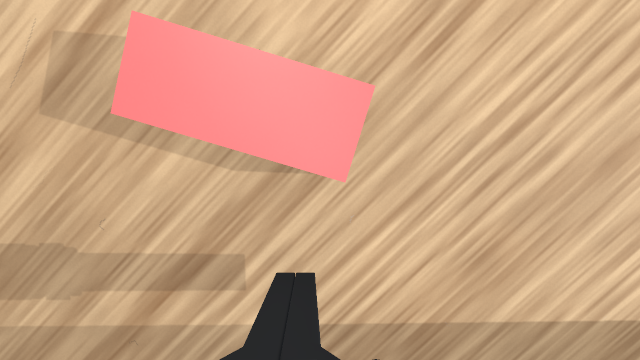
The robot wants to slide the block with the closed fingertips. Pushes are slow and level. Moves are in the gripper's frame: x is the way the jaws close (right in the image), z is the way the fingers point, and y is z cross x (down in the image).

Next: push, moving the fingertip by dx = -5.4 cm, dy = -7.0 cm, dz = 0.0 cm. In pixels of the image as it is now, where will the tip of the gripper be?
(135, 99)

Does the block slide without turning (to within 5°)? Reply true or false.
false

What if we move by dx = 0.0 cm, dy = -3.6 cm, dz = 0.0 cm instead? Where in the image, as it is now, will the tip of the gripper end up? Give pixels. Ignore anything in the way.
(294, 196)

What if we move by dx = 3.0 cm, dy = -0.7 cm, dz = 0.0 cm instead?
(375, 273)
